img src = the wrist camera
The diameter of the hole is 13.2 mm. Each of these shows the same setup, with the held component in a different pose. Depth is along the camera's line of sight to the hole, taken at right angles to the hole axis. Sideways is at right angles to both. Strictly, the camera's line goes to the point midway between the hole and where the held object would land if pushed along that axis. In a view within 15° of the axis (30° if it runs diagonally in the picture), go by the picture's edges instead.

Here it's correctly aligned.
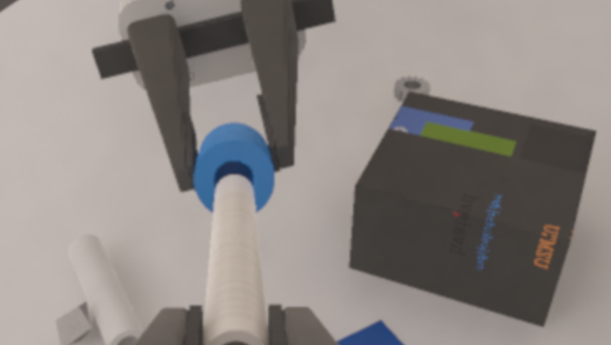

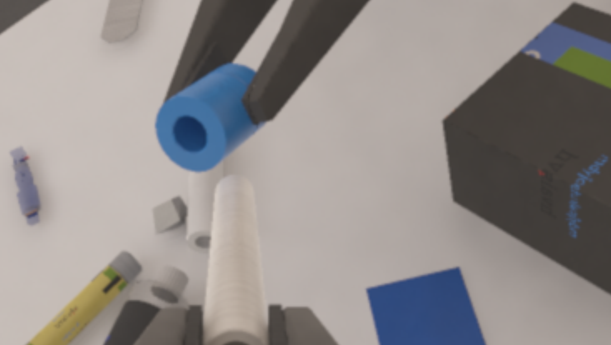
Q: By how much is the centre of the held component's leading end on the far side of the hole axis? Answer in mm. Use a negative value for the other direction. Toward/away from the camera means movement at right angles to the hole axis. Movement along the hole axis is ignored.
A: -10.8
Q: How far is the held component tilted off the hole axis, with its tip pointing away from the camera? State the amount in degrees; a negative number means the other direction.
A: 29
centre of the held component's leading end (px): [234, 193]
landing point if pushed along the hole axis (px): [255, 174]
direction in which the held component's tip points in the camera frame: [0.00, -0.23, 0.97]
